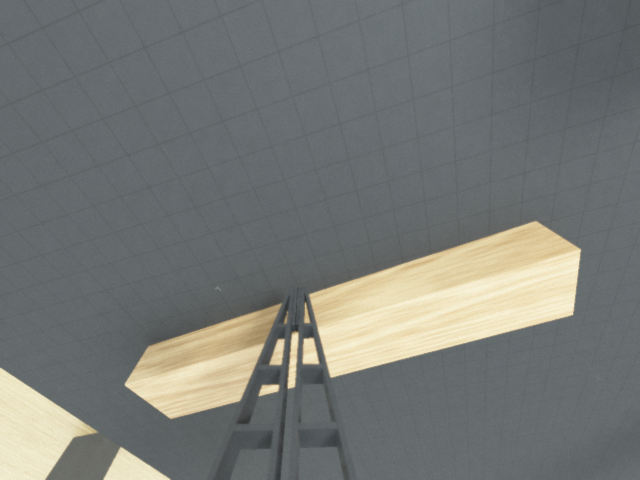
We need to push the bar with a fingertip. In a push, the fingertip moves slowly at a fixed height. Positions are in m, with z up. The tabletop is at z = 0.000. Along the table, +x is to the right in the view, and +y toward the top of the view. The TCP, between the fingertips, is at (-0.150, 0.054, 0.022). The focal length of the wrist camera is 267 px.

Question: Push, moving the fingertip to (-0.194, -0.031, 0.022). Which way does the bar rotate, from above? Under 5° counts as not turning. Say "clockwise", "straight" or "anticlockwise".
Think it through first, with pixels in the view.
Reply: The push goes from (298, 291) to (235, 390).
In the view, it goes mostly down.
The center of mass is at (329, 332). Projected to the push's height, it's at (330, 344).
The push's line passes left of the center of mass.
Pushing down, left of the center of mass, turns it counterclockwise.
Answer: anticlockwise

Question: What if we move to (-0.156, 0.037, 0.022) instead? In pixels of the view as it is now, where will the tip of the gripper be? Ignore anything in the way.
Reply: (288, 315)

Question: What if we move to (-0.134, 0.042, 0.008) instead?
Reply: (327, 288)

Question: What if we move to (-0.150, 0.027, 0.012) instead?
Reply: (301, 313)

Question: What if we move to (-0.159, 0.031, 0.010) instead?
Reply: (283, 307)

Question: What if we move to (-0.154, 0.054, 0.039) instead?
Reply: (285, 316)
